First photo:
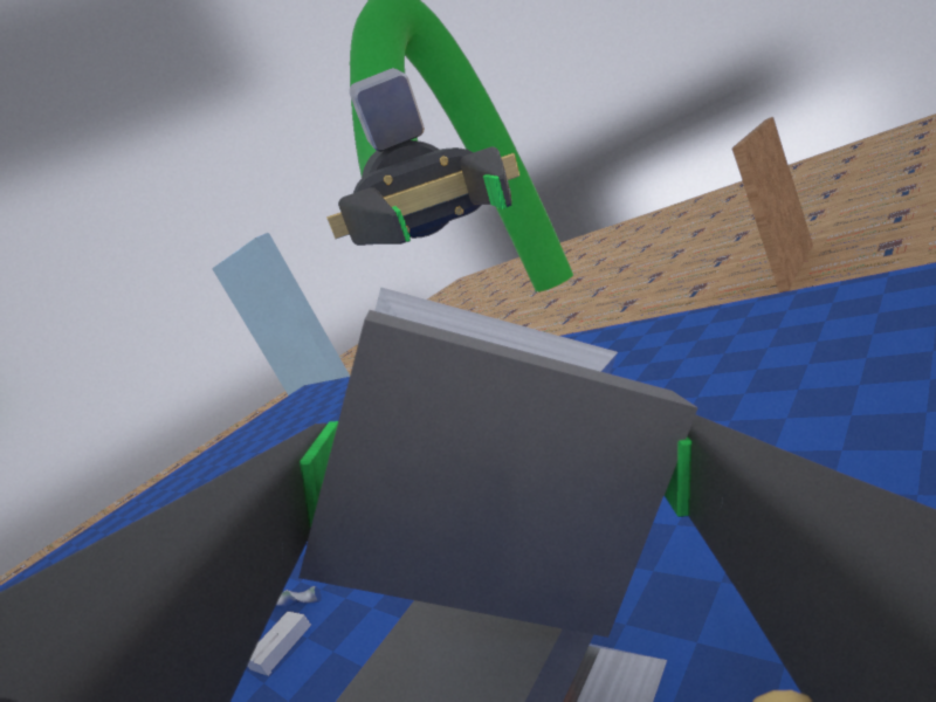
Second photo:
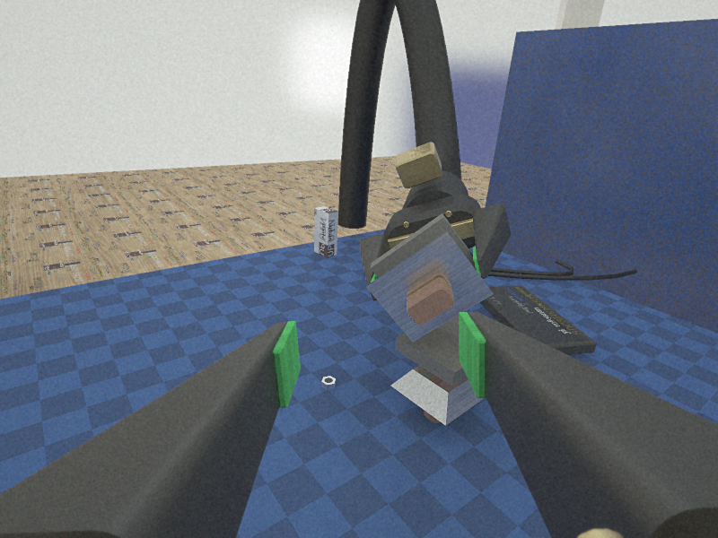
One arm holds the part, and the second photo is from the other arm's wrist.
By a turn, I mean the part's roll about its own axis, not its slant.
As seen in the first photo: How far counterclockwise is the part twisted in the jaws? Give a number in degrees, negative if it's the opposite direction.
-20
